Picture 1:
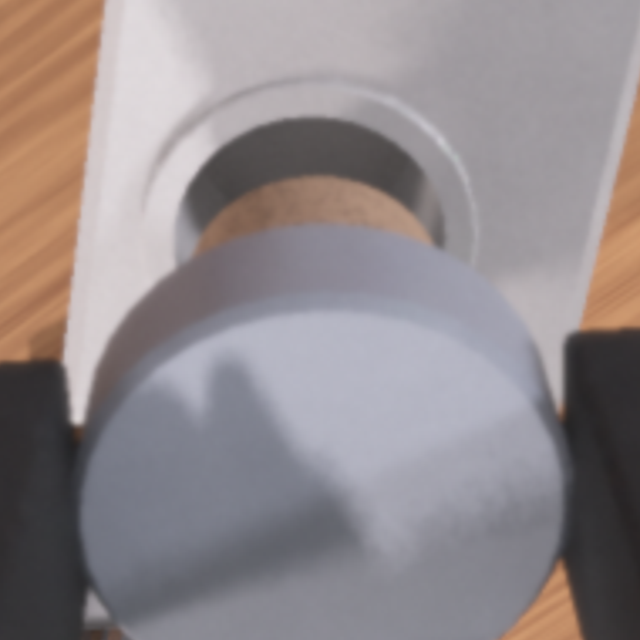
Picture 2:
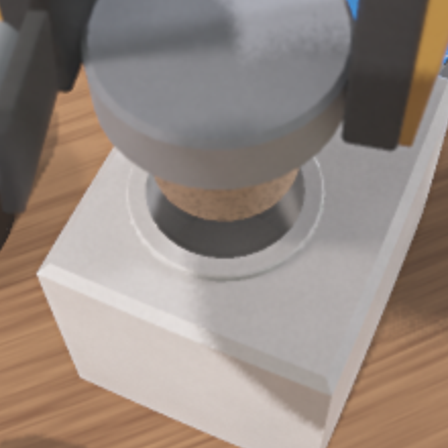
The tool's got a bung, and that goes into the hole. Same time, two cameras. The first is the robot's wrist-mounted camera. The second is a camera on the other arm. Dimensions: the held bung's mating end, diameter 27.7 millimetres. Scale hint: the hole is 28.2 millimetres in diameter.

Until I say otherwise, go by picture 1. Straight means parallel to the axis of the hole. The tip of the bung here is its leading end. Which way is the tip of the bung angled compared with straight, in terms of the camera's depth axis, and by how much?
Toward the camera, 2°
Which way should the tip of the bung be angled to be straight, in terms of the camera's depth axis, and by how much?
Away from the camera, 2°
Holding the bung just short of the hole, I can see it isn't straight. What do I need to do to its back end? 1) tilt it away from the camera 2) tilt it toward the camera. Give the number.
2
